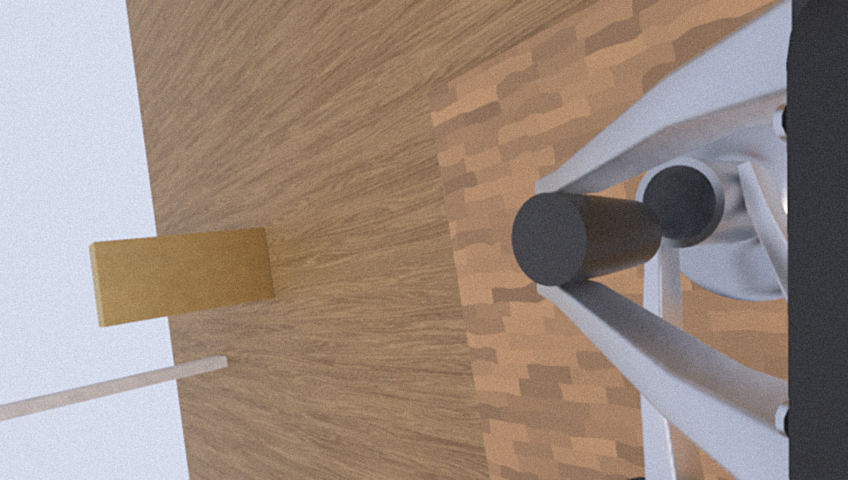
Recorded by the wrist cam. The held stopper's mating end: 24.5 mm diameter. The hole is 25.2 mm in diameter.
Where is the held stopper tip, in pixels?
(630, 233)
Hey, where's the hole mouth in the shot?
(677, 202)
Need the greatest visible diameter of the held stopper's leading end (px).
67
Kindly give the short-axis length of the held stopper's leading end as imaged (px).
60
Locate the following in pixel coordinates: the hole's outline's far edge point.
(642, 204)
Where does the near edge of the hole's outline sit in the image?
(715, 200)
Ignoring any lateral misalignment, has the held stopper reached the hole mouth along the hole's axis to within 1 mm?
no
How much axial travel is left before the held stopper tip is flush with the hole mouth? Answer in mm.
20.0 mm
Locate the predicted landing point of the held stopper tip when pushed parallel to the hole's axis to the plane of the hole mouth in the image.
(662, 230)
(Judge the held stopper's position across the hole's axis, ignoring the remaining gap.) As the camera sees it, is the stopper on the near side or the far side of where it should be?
the far side
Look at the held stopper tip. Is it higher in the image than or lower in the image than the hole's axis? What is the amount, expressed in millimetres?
9.4 mm lower
